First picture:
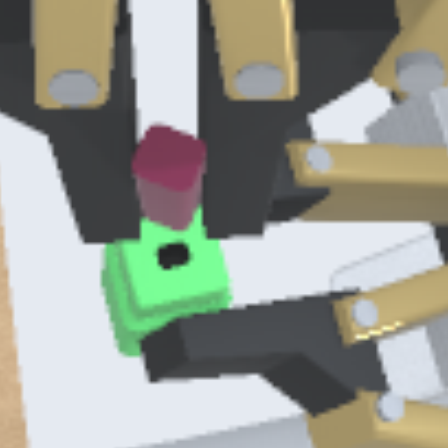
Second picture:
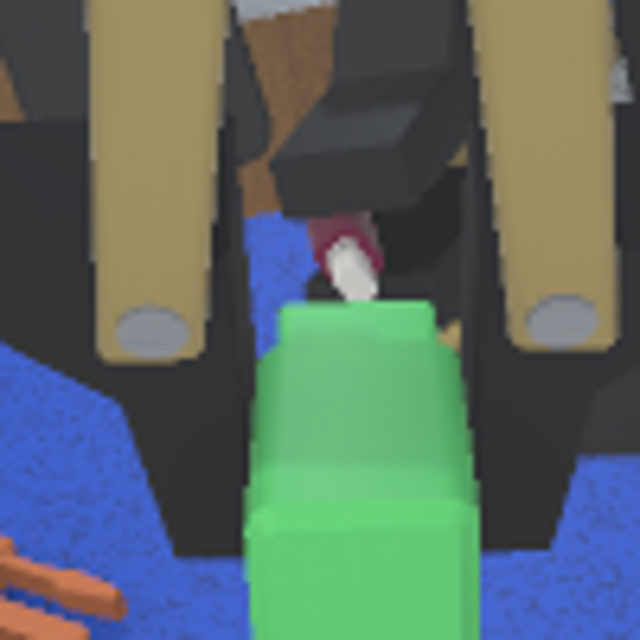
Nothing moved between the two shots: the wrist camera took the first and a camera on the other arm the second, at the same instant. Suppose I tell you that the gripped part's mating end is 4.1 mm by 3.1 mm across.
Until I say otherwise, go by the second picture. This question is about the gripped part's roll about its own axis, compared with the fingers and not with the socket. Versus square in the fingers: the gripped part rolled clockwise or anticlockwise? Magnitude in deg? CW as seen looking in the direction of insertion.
Unclear from this view: somewhere between 46.0° clockwise and 12.0° clockwise. A closer look or another angle would help.

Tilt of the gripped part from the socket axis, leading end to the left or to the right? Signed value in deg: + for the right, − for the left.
4.6

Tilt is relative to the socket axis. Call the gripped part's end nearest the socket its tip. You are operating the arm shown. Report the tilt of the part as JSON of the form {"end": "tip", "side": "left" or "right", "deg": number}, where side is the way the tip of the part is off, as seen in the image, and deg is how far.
{"end": "tip", "side": "right", "deg": 4.6}

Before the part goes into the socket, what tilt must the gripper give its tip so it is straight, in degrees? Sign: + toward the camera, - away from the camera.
-6.4°

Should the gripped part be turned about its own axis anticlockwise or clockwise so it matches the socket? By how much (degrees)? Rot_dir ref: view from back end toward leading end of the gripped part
Unclear from this view: somewhere between 17.0° anticlockwise and 52.0° anticlockwise. I'd look again from closer, or from another side.
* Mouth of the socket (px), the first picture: x=173, y=255
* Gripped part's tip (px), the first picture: x=171, y=217
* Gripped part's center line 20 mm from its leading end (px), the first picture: x=170, y=183
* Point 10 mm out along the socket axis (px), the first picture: x=179, y=236
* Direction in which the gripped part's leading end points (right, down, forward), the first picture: [0.00, 0.14, 0.99]
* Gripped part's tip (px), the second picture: x=356, y=286
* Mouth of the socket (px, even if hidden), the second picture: x=358, y=373
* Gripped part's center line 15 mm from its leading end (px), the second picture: x=343, y=238
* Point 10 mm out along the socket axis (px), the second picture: x=357, y=319
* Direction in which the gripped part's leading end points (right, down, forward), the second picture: [0.10, 0.49, -0.87]
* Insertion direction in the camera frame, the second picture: [0.02, 0.59, -0.81]
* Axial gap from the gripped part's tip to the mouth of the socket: 2.1 cm
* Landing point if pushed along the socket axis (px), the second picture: x=358, y=394
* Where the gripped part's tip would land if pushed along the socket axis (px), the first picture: x=160, y=258

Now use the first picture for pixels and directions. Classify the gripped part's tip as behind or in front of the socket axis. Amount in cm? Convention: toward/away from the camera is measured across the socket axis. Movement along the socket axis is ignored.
In front, 0.1 cm

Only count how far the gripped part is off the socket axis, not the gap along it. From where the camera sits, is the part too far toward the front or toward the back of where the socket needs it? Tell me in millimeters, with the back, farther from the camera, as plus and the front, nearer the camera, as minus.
-1 mm
